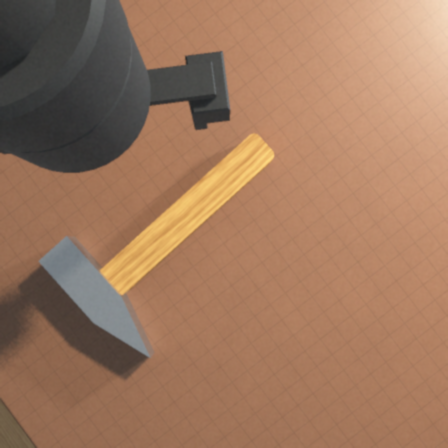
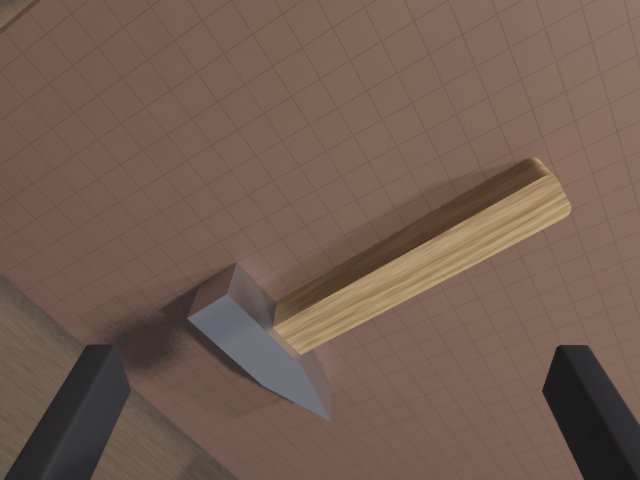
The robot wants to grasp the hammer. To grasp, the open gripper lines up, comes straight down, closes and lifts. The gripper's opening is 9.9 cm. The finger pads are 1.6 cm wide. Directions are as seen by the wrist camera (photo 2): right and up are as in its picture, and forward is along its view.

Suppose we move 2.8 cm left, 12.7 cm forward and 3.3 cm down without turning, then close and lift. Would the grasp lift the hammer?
No.
